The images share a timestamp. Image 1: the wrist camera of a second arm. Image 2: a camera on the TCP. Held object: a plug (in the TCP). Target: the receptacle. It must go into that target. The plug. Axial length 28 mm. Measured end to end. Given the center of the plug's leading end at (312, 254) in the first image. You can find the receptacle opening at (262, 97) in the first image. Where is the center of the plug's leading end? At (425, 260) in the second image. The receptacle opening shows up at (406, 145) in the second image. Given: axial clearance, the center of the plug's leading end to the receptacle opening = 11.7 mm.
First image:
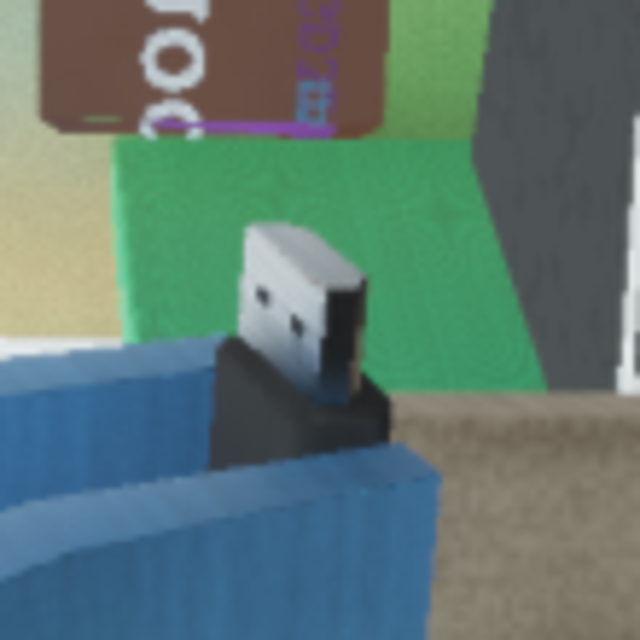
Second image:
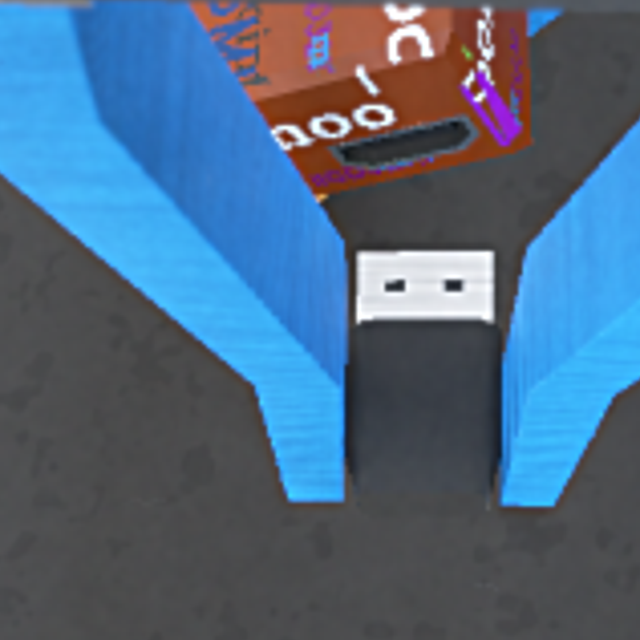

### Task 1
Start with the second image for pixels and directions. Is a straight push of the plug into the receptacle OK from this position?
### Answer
No. Roll the plug 21° anticlockwise, as seen from its back end. Shift the plug 2 mm to the left and 4 mm toward the viewer. Then guide it straight in.
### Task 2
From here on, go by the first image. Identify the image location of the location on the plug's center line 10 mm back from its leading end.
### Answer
(302, 381)
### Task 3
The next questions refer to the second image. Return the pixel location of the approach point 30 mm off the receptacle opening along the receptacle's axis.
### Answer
(407, 406)
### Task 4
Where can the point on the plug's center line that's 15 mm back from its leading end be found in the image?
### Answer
(423, 388)
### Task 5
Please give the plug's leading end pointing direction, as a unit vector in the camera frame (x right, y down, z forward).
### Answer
[0.02, -0.94, 0.33]
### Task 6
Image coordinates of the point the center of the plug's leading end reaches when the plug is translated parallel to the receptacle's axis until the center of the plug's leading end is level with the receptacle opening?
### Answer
(424, 162)
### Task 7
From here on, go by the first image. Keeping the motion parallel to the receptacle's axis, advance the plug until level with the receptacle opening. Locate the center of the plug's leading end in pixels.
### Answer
(319, 100)
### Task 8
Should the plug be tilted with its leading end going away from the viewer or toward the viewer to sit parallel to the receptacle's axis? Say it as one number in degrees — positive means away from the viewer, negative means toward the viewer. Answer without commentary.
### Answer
0
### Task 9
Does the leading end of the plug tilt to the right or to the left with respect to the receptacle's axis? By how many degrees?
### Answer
right, 2°
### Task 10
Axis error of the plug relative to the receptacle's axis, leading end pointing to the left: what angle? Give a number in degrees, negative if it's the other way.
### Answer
-2
